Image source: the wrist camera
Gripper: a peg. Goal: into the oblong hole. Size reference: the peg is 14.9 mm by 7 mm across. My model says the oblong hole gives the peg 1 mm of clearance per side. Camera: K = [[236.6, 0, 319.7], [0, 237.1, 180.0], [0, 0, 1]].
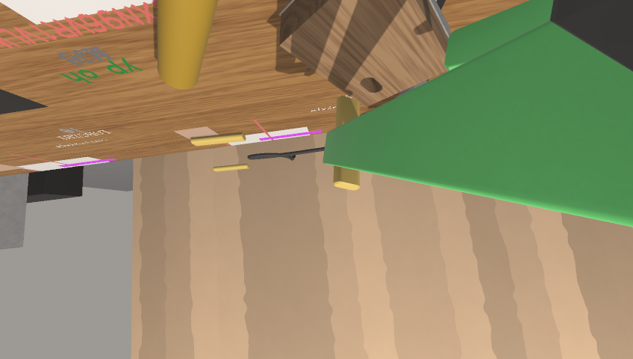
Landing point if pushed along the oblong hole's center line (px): (347, 91)
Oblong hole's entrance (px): (371, 86)
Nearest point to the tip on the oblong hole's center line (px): (372, 96)
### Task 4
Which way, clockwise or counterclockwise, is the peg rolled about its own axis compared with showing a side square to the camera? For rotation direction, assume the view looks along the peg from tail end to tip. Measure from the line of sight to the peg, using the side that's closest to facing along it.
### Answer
Clockwise
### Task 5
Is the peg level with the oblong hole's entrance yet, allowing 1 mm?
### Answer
No
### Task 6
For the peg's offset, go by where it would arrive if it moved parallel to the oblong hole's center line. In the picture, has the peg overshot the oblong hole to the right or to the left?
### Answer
It has overshot to the left.
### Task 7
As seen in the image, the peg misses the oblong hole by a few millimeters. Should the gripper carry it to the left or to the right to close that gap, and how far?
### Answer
To the right, 14.7 mm
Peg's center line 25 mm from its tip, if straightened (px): (349, 137)
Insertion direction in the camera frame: [0.00, -0.97, 0.26]
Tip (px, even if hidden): (348, 100)
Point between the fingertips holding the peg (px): (344, 151)
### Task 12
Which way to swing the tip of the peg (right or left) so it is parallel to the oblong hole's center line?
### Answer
Left
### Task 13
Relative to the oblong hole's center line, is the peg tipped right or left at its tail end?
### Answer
Left
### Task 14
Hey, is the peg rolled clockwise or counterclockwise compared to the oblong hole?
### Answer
Counterclockwise
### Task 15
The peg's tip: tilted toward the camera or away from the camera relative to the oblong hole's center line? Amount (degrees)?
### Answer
9 degrees away
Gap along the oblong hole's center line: 7.0 mm
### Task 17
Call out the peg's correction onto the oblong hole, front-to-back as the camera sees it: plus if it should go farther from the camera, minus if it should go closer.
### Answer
-2.2 mm
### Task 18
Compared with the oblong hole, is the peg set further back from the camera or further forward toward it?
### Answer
Further back
